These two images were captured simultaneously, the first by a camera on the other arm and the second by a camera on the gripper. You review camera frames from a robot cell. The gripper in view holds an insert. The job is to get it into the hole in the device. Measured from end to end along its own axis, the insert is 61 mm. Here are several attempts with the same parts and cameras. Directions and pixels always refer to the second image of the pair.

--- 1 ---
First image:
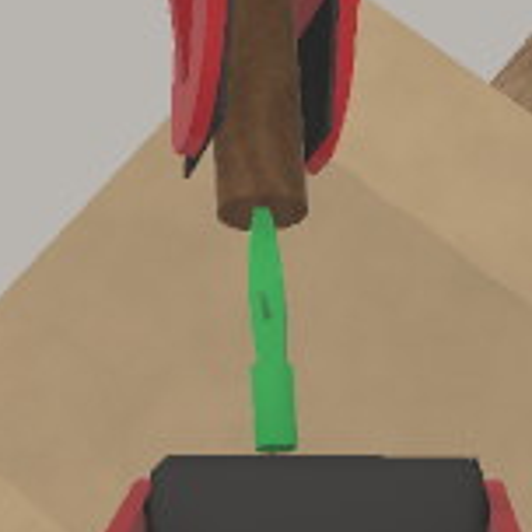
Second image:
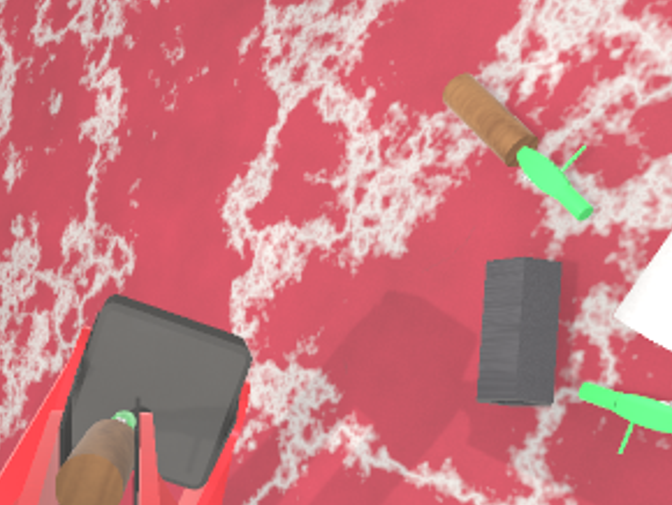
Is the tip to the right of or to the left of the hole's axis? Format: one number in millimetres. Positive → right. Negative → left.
-3.5
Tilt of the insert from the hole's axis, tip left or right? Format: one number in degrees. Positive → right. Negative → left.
2.8
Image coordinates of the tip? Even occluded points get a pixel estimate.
(124, 421)

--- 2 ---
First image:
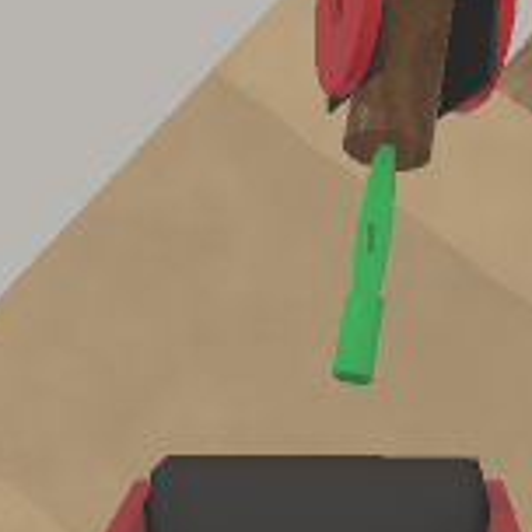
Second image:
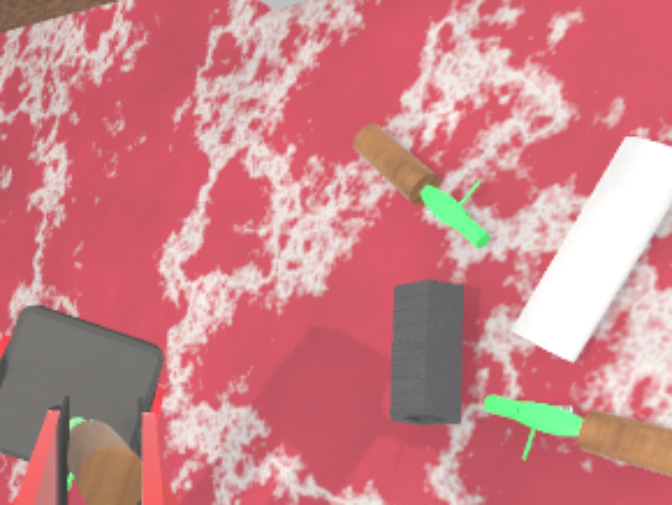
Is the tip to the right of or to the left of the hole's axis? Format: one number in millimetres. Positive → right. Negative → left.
5.2
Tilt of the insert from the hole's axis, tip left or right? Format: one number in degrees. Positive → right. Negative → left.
-8.7
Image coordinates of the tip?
(77, 427)

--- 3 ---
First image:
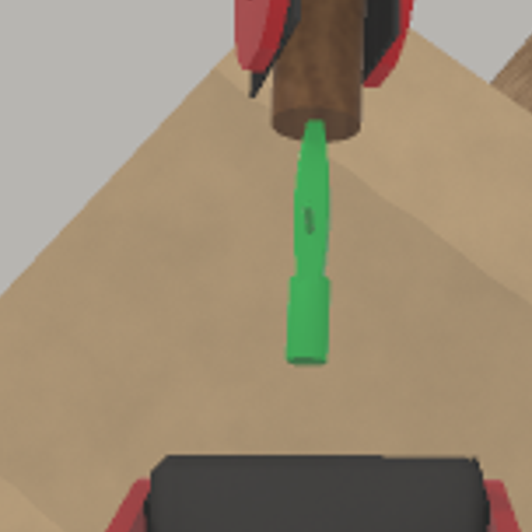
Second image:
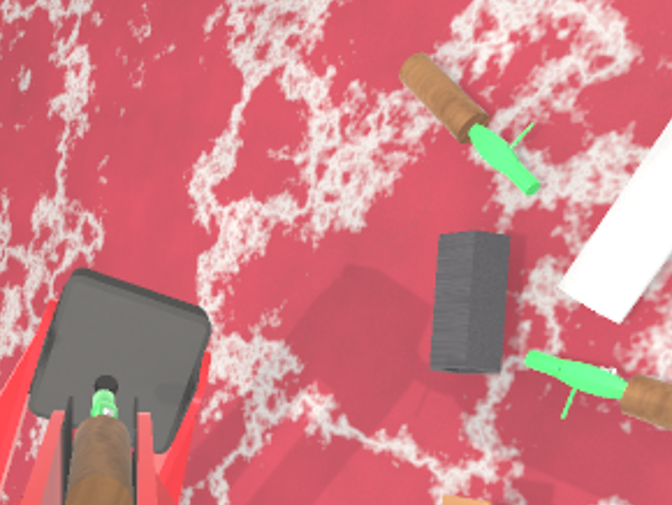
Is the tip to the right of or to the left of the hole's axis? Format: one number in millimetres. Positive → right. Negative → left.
0.0
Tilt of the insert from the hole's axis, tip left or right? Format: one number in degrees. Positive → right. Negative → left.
-1.4
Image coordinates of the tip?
(104, 400)

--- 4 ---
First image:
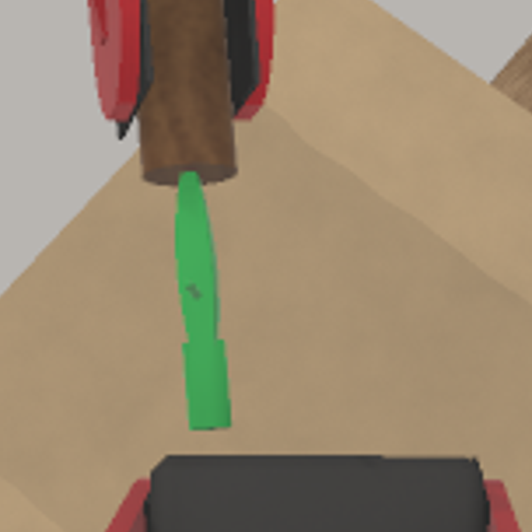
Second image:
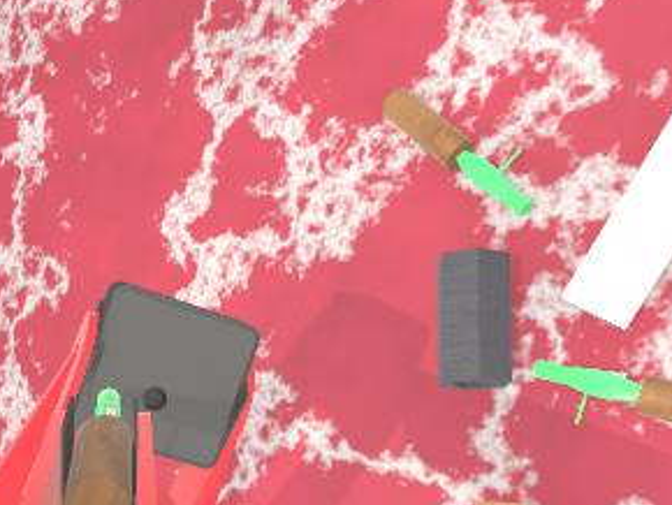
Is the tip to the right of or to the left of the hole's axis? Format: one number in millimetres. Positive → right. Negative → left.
-10.9
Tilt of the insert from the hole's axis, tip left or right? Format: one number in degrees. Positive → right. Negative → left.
7.4
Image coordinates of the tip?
(109, 398)
